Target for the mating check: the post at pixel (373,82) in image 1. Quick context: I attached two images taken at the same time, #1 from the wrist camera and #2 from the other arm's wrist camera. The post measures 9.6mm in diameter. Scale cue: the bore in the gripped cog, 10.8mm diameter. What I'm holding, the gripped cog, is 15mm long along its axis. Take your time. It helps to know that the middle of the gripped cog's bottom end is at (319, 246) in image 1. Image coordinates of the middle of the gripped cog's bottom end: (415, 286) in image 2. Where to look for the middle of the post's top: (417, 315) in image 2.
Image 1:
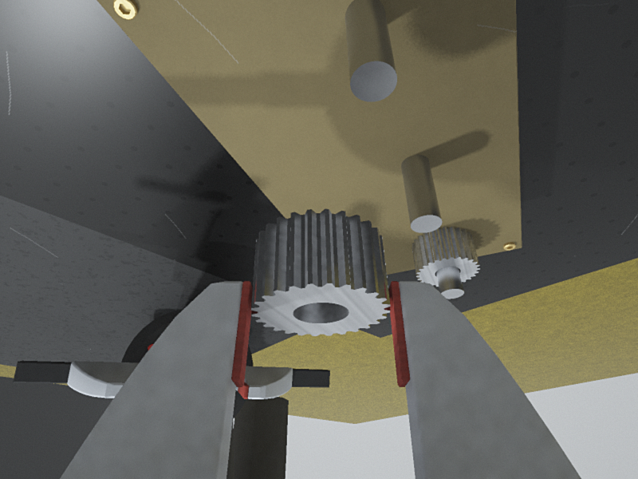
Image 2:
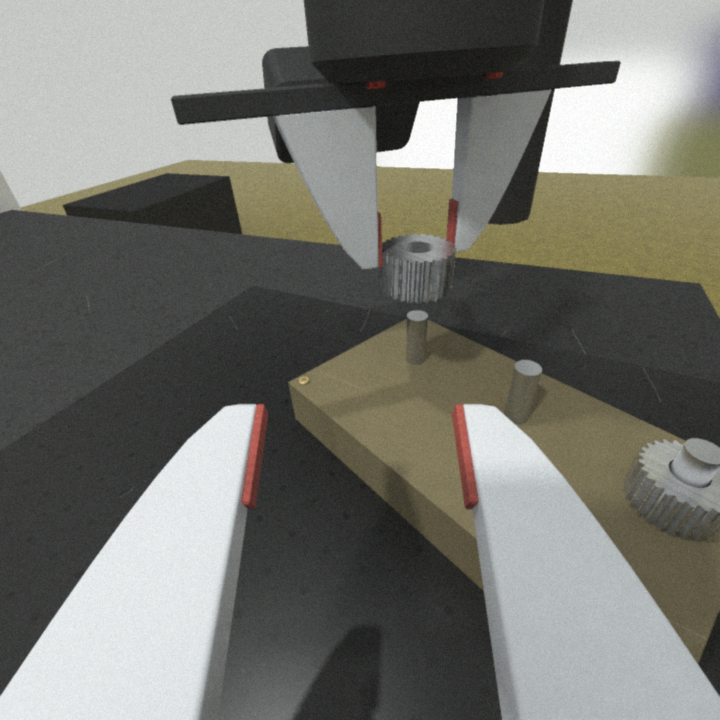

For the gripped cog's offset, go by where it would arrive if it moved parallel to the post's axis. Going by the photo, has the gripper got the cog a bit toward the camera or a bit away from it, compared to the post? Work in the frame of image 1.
A bit away from the camera, 19.6 mm.
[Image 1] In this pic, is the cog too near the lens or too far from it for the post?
Too far
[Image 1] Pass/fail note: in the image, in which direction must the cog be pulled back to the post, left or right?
Right
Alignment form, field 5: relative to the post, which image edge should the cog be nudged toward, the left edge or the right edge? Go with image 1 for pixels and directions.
Right edge
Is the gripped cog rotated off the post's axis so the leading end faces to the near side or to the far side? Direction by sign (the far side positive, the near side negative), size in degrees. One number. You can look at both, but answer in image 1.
-1
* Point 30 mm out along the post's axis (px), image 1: (388, 196)
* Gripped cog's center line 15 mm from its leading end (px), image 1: (321, 312)
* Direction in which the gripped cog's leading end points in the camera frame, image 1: [-0.02, -0.85, 0.53]
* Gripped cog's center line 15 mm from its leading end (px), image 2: (417, 247)
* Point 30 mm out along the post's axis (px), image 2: (420, 253)
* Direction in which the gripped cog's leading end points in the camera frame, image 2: [0.03, 0.80, 0.61]
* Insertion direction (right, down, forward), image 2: [0.05, 0.80, 0.60]
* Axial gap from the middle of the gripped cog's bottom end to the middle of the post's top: 0.0265 m
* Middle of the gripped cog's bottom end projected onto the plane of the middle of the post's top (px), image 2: (413, 344)
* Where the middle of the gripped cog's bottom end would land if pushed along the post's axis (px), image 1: (318, 155)
